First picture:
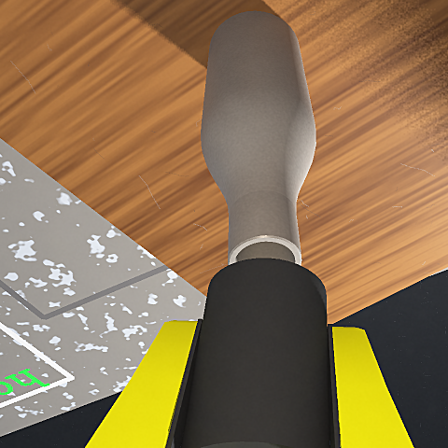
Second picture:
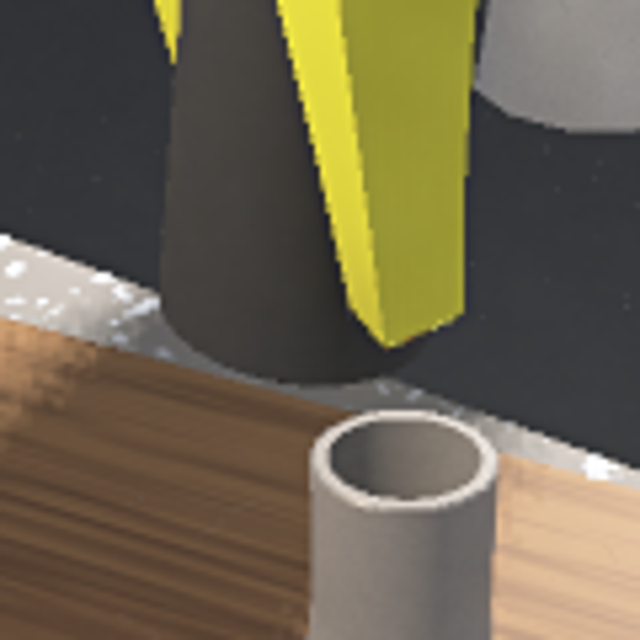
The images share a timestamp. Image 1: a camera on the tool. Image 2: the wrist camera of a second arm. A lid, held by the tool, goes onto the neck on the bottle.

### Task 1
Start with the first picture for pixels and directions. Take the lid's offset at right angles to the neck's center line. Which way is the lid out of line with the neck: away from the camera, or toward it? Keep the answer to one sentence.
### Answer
It is out of line toward the camera.
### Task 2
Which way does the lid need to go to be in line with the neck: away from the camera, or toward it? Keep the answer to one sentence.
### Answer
It needs to go away from the camera.
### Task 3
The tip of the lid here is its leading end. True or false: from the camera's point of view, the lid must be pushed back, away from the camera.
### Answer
True
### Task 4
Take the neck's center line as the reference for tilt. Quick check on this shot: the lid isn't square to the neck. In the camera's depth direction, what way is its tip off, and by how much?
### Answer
Toward the camera, 5°
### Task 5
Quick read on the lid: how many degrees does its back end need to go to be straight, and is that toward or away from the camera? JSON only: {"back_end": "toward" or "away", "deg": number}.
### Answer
{"back_end": "toward", "deg": 5}
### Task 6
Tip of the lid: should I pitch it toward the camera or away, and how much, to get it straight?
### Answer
Away, 5°
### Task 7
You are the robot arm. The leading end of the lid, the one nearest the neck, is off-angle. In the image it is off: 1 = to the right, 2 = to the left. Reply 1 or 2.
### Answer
1
